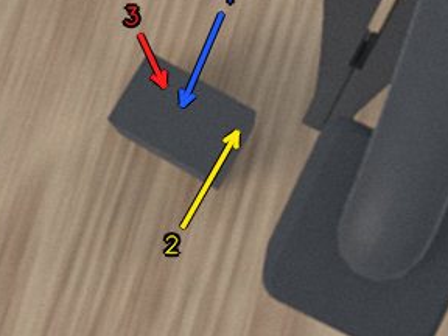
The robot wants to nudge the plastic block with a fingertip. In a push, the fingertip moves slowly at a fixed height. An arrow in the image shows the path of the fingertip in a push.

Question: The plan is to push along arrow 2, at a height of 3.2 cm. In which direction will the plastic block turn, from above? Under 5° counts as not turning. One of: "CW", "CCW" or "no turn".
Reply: CCW
